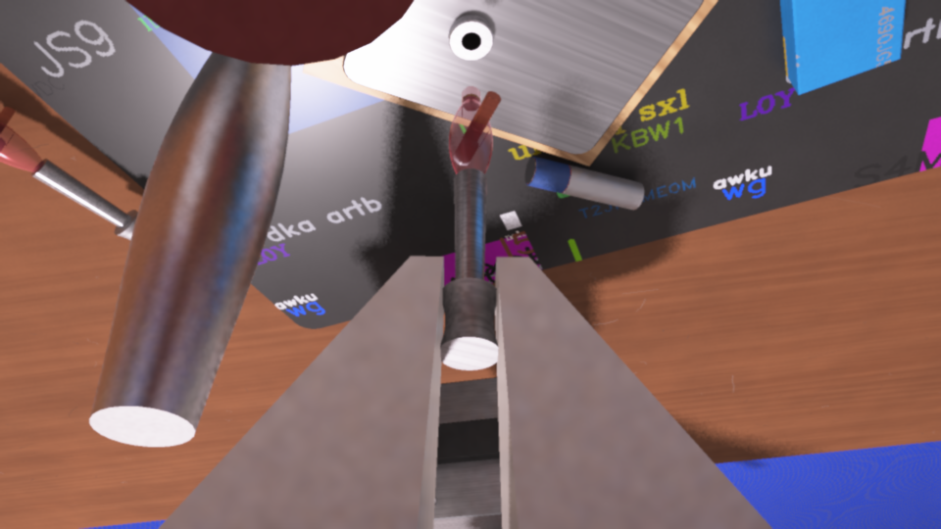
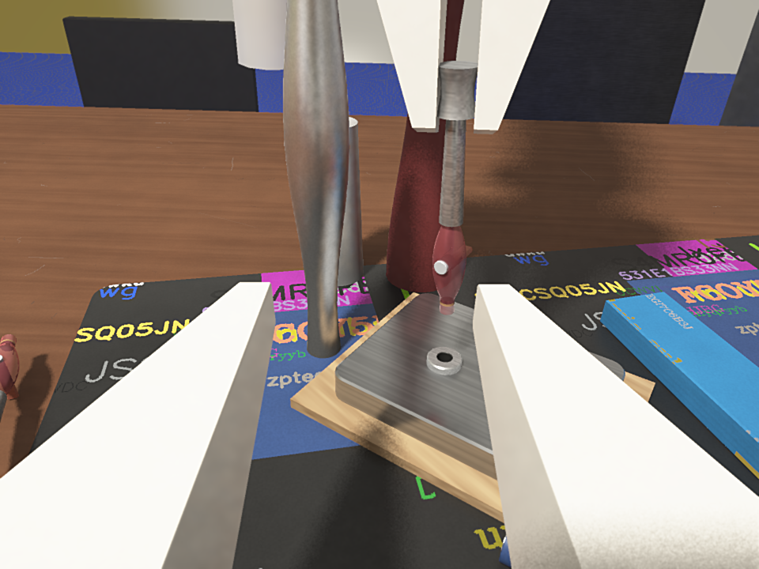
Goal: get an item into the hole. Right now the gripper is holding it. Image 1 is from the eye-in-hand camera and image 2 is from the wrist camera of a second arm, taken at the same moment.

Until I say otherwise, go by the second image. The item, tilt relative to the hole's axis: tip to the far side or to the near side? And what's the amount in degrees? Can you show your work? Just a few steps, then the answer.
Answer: If it were straight, the item would be seen about 55° from end-on
It's seen about 56° from end-on
Its rear end leans 56 - 55 = 1° to the far side, so its tip points to the near side
Answer: 1 degree to the near side
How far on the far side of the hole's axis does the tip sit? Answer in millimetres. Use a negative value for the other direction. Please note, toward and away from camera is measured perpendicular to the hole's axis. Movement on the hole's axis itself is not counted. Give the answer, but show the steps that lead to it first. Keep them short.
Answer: The second image: tip at [446, 311], hole at [444, 357]
The first image: tip at [471, 93], hole at [471, 41]
Let g be the gap along the axis, d the offset away from the second image's camera, and s the offset to the right in the second image
s ≈ -1.0 mm
In the second image it looks 14.7 mm out along the axis: 0.78 g + 0.63 d = 14.7
In the first image it looks 12.3 mm out along the axis: 0.53 g - 0.85 d + 0.05 s = 12.3
Solving: g = 20.3 mm, d = -1.8 mm
Answer: -1.8
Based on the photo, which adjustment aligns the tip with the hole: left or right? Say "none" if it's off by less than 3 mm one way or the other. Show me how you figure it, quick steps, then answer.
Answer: Tip at [446, 311], hole at [444, 357]
Gap along the axis ≈ 20.4 mm
Pushed straight in, it lands at [441, 360]
Its miss has a component of 2.8 px left
Scale that way ≈ 2.94 px/mm
Offset = 2.8 / 2.94 = 1.0 mm
Answer: none
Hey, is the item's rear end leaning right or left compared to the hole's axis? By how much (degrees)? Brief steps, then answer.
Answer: Tip at [446, 311]
50 mm back along its center line: [454, 161]
If it were straight, that would be at [462, 162]
The difference has a component of 8.9 px left
At about 3.64 px/mm, that's 8.9 / 3.64 = 2.4 mm
Its rear end leans asin(2.4 / 50) = 3° that way, so its tip points right
Answer: 3 degrees left
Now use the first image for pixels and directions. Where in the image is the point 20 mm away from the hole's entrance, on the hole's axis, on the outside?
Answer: [474, 86]
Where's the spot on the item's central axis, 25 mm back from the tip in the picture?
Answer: [470, 160]
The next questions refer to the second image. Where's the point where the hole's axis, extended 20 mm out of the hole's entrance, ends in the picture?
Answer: [450, 309]
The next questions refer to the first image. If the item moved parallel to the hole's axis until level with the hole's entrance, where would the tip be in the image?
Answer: [467, 47]
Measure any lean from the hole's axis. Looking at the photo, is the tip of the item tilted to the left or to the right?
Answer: To the right.
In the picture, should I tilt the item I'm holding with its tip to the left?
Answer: Yes
